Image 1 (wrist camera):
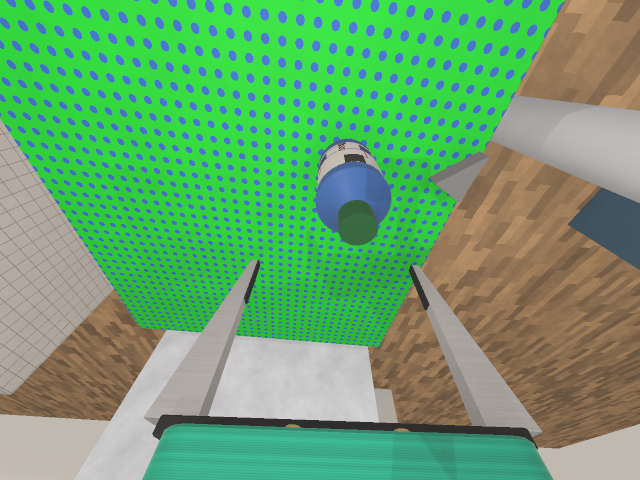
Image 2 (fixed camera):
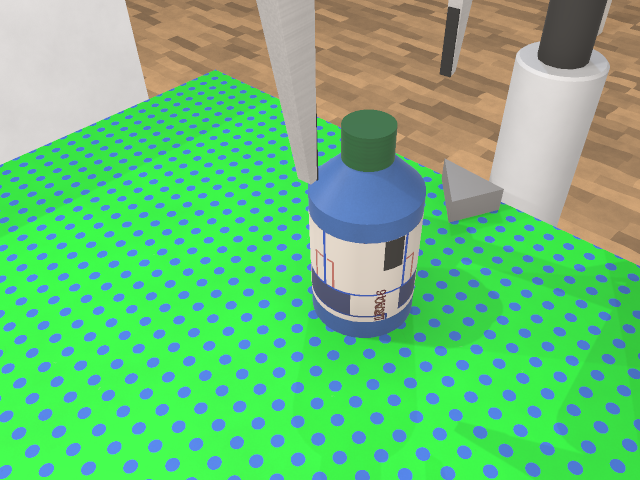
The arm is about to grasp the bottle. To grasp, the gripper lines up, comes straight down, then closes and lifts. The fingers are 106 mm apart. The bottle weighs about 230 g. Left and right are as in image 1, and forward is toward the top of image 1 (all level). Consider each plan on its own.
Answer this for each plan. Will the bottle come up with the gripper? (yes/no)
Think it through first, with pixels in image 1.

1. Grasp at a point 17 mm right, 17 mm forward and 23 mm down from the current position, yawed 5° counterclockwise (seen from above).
Open fingertips: (286, 229) and (430, 224)
Their height above the table: 122 mm
Way in: clear.
The fingers overlap it by 7 mm from their tips.
Width at the pads: 27 mm
Once gripped, the pads press on it head-on.
Weight: about 230 g
Center of mass: (349, 186), 2 mm horizontally from the middle of where it's gripped
The pads can hold that.
Answer: yes

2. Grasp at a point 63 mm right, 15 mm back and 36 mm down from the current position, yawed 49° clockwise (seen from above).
Open fingertips: (372, 208) and (430, 282)
Their height above the table: 109 mm
Way in: a finger hits the bottle at (372, 223).
Answer: no
